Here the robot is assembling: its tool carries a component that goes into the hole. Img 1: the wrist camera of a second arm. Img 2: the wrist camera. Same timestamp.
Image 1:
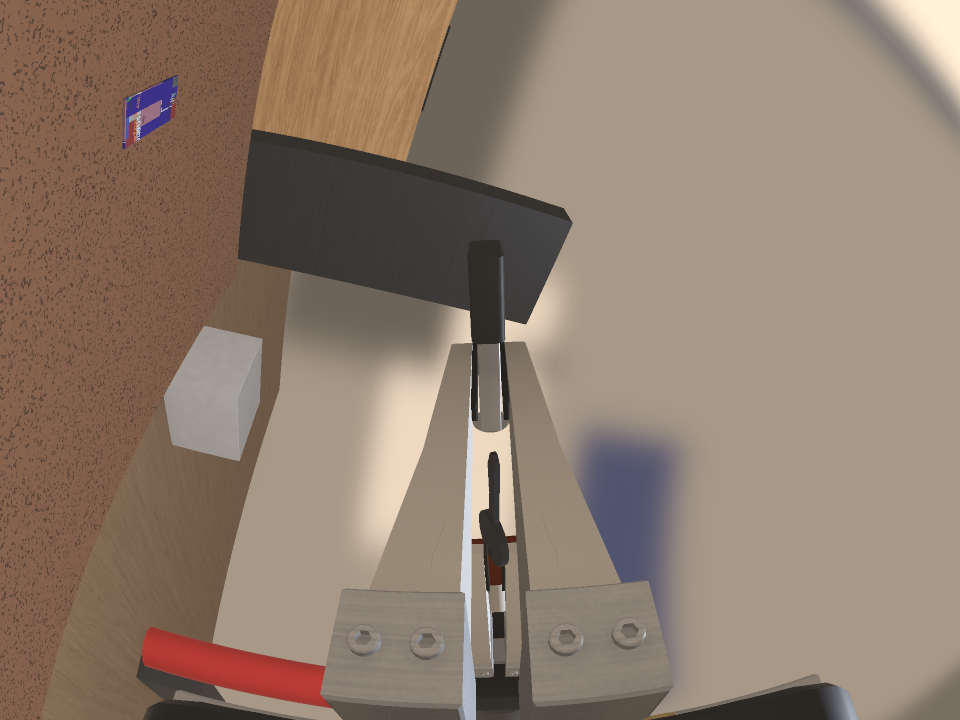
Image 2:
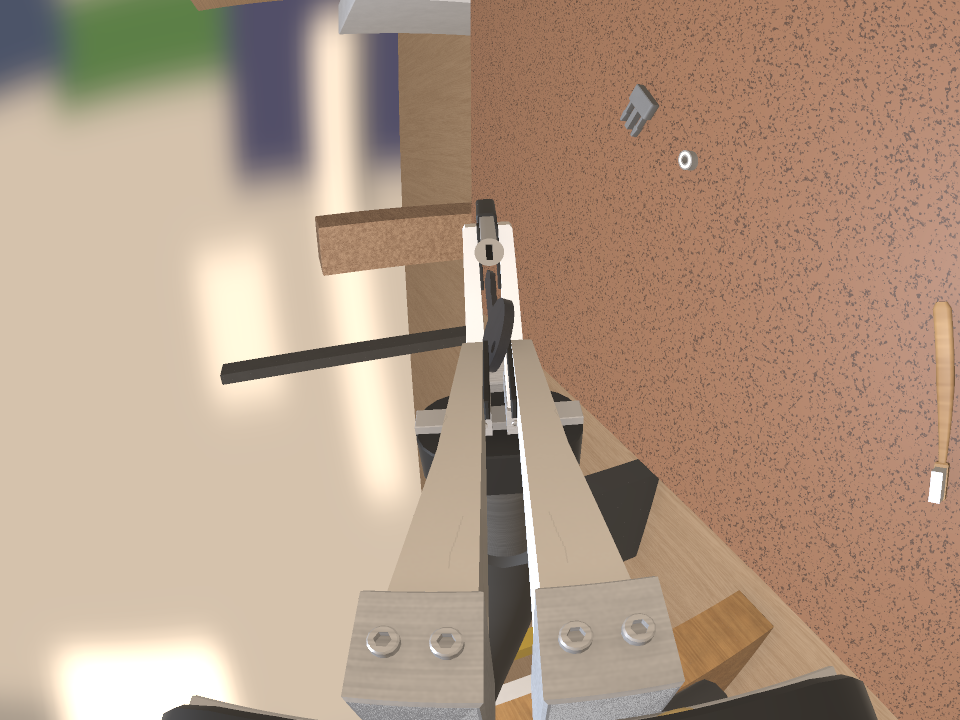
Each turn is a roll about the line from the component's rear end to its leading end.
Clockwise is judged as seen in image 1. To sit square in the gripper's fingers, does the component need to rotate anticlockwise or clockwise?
clockwise
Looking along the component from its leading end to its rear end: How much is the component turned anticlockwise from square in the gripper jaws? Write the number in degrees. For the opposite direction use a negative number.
22
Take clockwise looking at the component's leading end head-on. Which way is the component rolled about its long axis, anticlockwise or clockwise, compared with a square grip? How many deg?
22 deg anticlockwise
